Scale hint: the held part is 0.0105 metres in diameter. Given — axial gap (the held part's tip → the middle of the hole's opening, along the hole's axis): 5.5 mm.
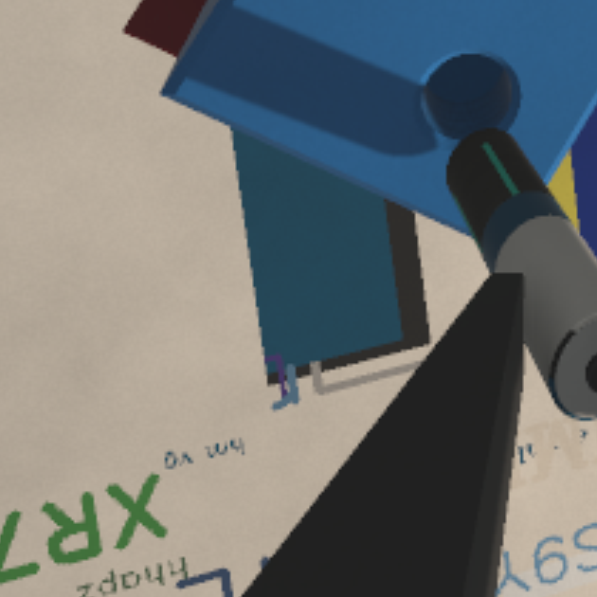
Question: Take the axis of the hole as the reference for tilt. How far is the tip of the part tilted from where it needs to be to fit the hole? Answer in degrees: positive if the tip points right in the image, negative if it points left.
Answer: -12°

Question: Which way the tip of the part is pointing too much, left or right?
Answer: It points too much to the left.

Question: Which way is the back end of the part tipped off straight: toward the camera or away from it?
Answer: The back end is tipped toward the camera.

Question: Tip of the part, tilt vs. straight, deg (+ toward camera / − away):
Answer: -3°

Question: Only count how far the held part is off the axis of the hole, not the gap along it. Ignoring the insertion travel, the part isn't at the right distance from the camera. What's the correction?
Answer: Bring it closer to the camera.
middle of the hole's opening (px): [467, 100]
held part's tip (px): [483, 165]
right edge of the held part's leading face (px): [518, 154]
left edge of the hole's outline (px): [422, 110]
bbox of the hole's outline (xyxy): [422, 57, 512, 144]
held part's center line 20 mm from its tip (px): [527, 241]
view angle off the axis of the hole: 27°
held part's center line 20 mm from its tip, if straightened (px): [494, 258]
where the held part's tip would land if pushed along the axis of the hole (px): [480, 144]
